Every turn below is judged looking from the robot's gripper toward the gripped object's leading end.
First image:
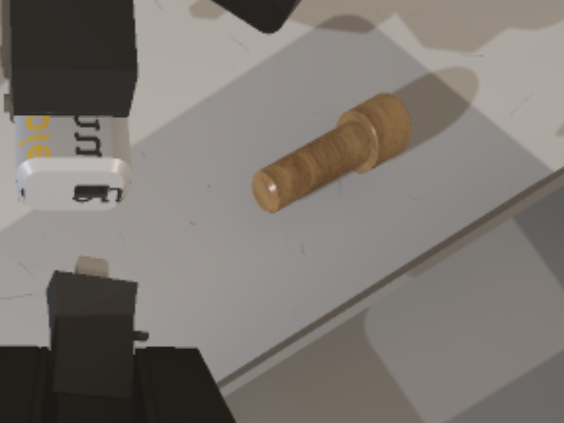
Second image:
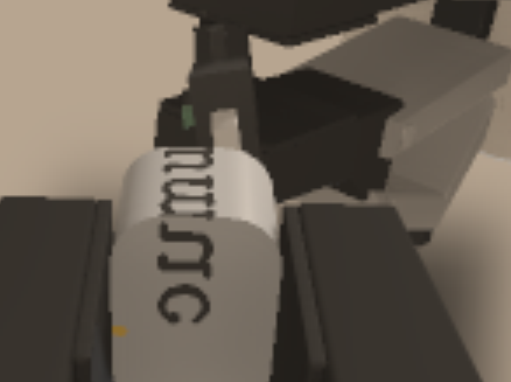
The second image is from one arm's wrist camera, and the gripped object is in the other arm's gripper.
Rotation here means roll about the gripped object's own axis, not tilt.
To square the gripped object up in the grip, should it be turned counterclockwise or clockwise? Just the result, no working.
Counterclockwise
